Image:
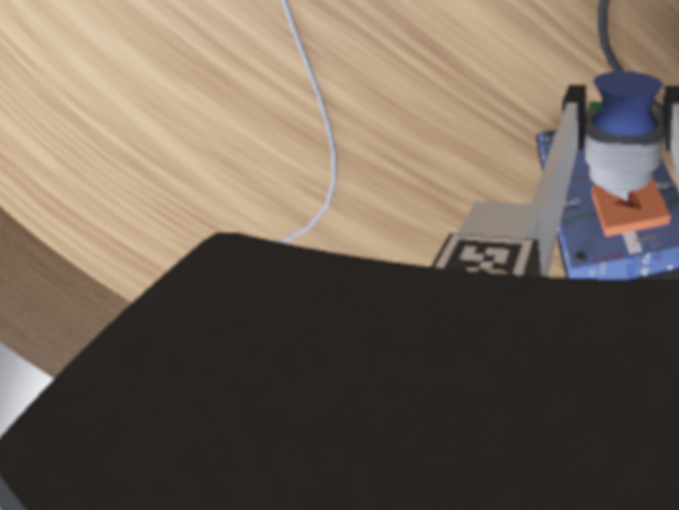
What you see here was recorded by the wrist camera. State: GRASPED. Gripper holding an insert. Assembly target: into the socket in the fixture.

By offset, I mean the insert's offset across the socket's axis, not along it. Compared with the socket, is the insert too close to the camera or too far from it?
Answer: Too close
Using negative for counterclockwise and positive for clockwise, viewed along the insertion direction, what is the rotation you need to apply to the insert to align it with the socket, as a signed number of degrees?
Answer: -16°
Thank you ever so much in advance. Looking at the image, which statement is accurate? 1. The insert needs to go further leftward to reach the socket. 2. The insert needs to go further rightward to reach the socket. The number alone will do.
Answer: 2
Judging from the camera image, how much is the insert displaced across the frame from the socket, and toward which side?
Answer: 4 mm toward the left
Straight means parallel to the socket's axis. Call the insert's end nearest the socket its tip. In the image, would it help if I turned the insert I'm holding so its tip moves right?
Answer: Yes
